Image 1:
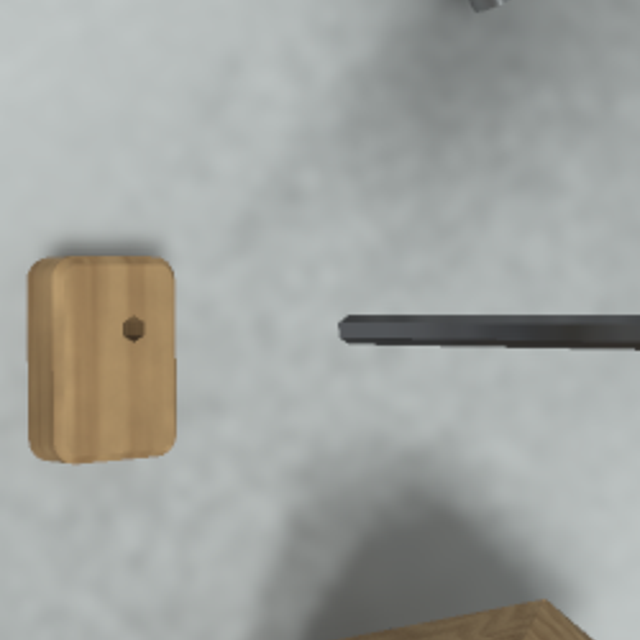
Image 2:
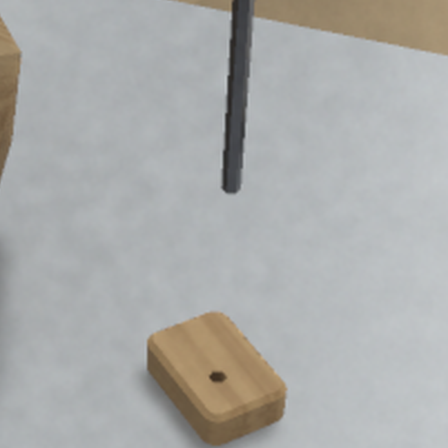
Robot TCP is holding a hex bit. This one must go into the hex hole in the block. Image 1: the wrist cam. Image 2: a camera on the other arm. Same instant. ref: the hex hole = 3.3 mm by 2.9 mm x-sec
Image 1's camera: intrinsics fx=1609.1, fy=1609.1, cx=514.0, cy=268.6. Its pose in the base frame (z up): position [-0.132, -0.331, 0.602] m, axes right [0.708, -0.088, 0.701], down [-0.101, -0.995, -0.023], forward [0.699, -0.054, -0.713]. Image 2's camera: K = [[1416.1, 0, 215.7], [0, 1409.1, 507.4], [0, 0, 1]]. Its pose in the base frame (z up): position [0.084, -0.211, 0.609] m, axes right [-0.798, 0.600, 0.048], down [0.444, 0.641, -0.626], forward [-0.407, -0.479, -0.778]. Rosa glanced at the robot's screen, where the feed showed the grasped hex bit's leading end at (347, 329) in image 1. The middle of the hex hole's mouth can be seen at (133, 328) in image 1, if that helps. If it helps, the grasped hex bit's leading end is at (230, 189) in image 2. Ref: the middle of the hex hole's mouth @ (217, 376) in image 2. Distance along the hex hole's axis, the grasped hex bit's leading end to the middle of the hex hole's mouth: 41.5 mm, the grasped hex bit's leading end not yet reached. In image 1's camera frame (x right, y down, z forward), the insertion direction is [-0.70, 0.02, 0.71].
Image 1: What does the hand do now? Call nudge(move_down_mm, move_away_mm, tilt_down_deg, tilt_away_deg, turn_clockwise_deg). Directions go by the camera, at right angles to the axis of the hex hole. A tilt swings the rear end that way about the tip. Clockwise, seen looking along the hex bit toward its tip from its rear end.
nudge(0.1, 0.0, 0, 0, 0)
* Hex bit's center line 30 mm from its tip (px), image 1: (556, 331)
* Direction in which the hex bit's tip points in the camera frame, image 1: [-0.70, 0.02, 0.71]
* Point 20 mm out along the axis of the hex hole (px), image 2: (223, 292)
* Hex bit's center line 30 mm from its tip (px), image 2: (242, 14)
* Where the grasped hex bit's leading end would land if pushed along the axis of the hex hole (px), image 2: (217, 377)
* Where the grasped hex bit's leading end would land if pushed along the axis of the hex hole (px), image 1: (133, 328)
